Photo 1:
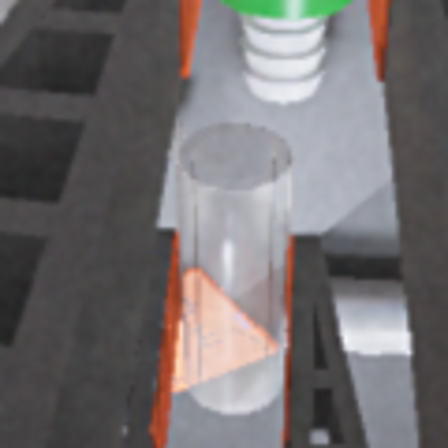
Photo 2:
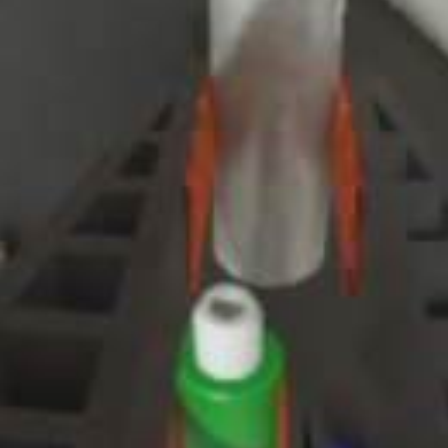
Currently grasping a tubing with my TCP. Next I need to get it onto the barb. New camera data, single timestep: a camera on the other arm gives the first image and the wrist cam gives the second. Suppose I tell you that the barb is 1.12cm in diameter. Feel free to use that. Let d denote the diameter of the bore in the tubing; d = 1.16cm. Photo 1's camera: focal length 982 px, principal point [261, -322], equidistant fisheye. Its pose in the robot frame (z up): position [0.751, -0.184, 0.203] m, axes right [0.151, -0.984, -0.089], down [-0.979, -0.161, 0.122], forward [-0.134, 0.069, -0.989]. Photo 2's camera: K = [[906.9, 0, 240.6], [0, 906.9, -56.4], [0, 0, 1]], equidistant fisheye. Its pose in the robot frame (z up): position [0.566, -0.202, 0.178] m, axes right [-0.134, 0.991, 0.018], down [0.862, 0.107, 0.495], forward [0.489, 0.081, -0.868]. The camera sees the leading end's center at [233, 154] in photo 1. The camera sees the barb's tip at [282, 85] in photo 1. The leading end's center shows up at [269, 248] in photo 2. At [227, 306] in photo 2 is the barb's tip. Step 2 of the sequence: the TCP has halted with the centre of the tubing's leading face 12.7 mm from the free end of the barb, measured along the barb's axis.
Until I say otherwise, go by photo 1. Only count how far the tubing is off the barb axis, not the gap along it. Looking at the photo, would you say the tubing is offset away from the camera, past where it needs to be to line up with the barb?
Yes

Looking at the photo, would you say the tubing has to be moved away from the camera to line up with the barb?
No

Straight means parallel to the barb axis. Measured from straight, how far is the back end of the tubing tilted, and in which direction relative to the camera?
5°, away from the camera

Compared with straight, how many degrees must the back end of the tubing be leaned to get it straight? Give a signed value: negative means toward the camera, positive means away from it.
-5°
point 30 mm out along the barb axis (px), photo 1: [277, 257]
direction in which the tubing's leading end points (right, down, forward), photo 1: [0.02, -0.98, -0.19]
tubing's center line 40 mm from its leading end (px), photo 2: [276, 21]
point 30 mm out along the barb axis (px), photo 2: [224, 177]
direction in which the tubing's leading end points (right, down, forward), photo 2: [0.00, 0.90, 0.44]
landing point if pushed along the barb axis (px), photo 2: [268, 297]
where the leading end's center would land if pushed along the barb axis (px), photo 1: [234, 77]

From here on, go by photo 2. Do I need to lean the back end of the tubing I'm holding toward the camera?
Yes.

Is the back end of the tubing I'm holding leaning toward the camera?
No.
